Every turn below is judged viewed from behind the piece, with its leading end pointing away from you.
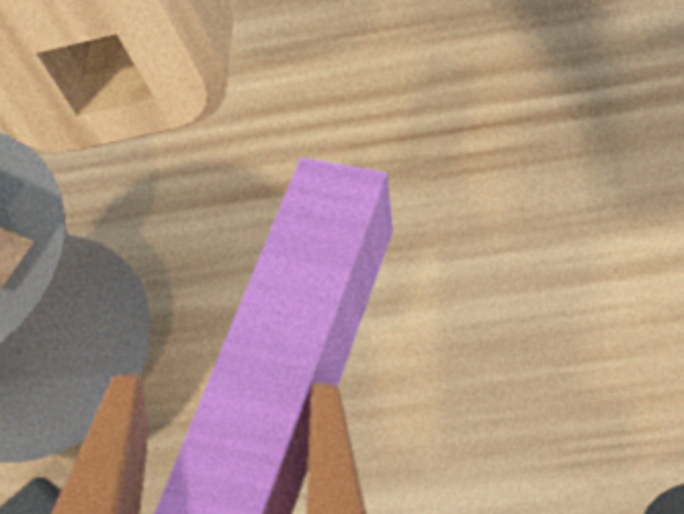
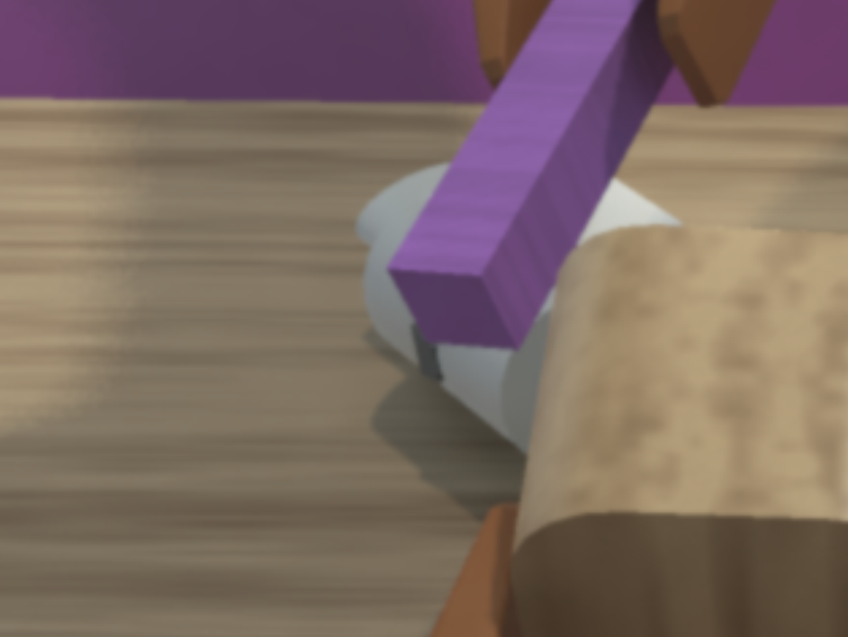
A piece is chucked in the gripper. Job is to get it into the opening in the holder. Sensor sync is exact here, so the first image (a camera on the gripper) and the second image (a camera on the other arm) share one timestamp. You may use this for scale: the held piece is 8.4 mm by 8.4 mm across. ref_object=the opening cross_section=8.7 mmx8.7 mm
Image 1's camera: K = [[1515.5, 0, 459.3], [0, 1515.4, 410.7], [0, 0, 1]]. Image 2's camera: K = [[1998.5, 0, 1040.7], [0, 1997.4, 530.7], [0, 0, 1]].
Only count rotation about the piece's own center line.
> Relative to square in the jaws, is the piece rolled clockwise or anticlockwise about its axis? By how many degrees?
7 degrees anticlockwise
